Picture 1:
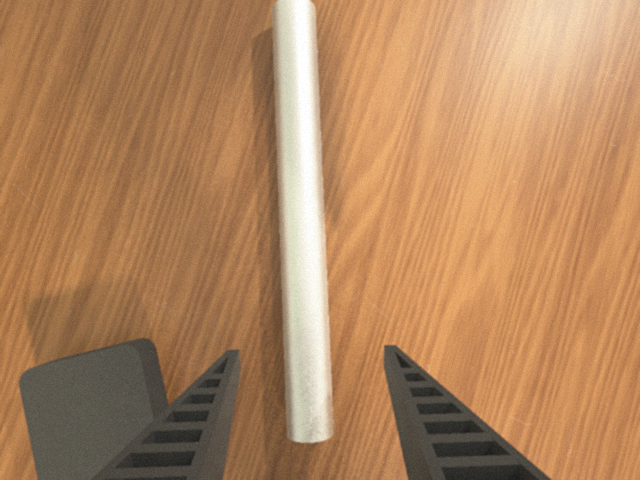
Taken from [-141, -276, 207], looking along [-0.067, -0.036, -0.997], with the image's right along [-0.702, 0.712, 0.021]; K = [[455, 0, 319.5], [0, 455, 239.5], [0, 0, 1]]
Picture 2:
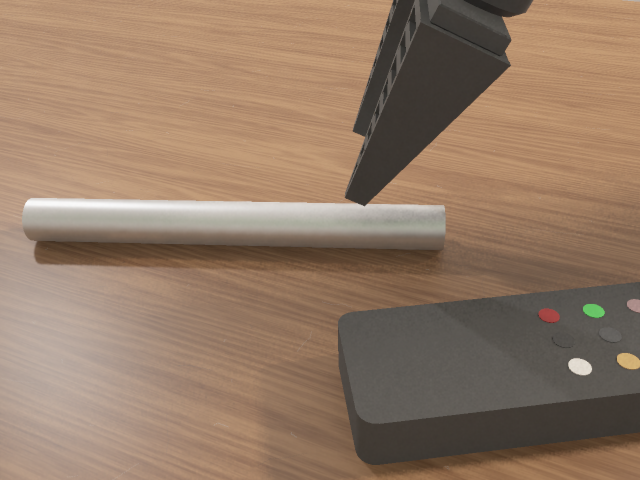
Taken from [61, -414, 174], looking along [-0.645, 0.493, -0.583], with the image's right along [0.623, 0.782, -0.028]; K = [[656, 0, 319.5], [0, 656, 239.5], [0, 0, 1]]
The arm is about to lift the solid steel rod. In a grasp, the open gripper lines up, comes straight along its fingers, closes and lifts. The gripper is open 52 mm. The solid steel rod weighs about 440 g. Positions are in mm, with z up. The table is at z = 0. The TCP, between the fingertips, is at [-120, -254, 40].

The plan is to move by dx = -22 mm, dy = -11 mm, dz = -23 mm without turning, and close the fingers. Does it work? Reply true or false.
false

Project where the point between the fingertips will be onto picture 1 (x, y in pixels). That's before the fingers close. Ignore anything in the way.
[330, 288]

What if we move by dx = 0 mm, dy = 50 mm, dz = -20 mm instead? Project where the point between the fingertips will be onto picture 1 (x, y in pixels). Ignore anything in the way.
[400, 436]

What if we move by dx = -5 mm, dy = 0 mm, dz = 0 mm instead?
[322, 347]
